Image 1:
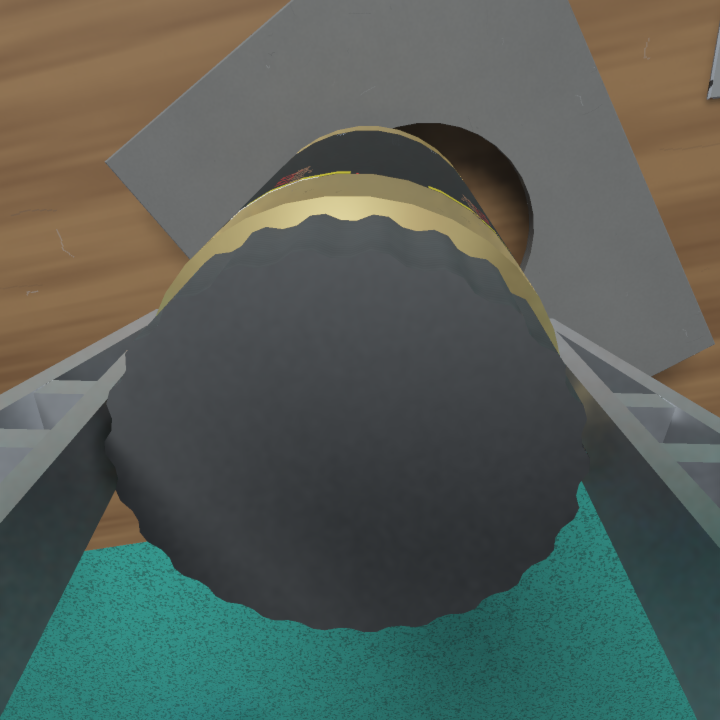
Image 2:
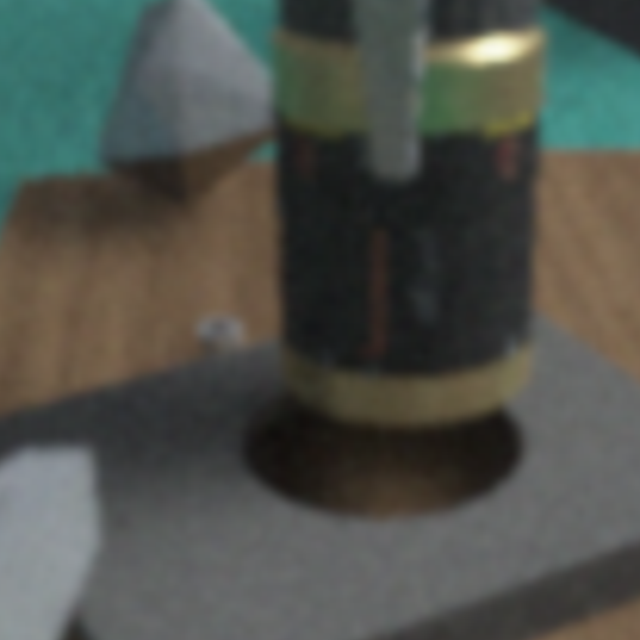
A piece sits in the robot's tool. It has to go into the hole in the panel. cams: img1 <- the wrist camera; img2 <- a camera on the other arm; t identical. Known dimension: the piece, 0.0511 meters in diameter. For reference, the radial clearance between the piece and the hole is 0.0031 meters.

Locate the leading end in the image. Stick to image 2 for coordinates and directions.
(405, 373)
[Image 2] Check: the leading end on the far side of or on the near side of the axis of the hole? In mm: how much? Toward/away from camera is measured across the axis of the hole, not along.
Far side, 13 mm
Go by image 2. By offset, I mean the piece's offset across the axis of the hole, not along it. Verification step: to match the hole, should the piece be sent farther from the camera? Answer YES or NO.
NO
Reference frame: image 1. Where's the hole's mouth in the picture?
(421, 243)
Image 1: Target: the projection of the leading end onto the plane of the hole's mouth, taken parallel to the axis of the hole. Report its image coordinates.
(367, 230)
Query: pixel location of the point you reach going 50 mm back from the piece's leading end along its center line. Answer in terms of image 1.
(358, 329)
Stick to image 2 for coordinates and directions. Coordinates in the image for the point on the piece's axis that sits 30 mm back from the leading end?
(405, 237)
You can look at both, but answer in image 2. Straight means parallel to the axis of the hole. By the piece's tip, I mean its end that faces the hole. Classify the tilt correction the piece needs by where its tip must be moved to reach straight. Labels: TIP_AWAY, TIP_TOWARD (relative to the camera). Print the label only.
TIP_AWAY
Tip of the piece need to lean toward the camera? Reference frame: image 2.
No
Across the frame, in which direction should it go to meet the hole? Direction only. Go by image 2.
left
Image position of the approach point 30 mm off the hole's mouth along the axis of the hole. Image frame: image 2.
(381, 304)
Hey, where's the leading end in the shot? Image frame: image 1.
(368, 239)
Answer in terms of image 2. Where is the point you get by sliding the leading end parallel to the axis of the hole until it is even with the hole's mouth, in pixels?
(405, 405)
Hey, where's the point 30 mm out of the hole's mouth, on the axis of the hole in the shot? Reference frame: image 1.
(436, 285)
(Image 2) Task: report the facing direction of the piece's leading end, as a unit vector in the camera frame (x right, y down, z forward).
[-0.03, 0.83, 0.55]
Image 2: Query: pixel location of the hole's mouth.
(383, 439)
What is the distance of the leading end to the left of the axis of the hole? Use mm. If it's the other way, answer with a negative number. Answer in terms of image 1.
13
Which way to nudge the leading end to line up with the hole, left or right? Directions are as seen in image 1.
Right
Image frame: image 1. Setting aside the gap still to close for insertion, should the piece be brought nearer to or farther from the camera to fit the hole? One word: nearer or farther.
farther
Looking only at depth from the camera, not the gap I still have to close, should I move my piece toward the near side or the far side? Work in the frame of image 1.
Toward the far side.
